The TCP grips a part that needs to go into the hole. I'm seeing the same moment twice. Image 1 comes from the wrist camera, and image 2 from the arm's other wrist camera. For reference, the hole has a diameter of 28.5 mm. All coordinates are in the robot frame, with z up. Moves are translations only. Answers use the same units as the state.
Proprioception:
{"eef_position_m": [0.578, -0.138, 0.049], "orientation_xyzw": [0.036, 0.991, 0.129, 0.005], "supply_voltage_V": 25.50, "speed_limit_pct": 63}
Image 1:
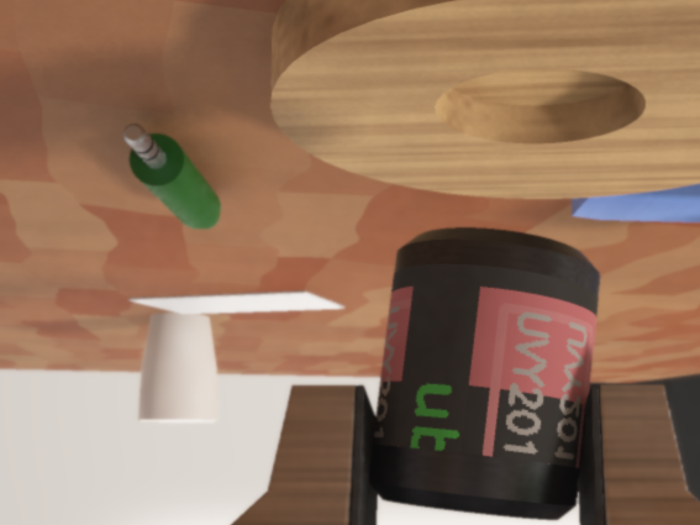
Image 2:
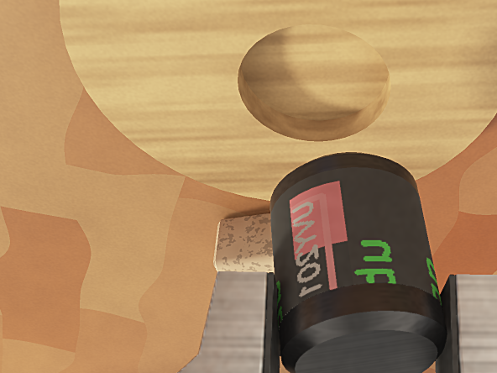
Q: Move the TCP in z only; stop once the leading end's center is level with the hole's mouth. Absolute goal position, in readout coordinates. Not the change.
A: [0.578, -0.138, 0.028]

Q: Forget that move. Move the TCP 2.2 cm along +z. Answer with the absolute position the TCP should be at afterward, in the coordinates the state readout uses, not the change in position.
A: [0.578, -0.138, 0.071]

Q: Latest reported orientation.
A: [0.036, 0.991, 0.129, 0.005]
